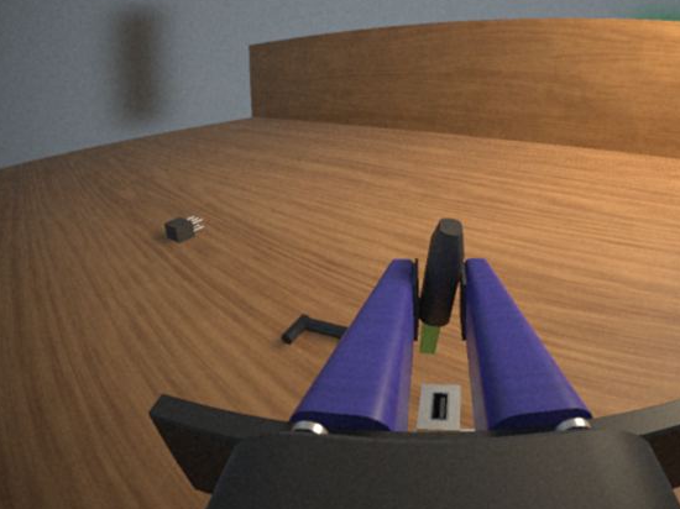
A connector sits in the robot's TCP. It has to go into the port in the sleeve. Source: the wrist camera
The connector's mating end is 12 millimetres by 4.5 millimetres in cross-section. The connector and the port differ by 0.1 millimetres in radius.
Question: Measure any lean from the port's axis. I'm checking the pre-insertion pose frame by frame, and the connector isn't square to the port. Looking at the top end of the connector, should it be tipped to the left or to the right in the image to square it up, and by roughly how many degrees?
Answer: To the left, about 10.4°
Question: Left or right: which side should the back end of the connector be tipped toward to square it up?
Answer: Left
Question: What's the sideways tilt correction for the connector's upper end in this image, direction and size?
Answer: Left, 10.4°
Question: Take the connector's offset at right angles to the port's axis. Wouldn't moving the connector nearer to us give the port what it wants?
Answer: Yes
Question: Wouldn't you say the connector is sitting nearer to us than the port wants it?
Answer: No
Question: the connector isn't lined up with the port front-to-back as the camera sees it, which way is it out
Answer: back, away from the camera
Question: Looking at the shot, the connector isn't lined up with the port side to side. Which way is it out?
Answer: Left
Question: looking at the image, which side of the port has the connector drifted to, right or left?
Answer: left
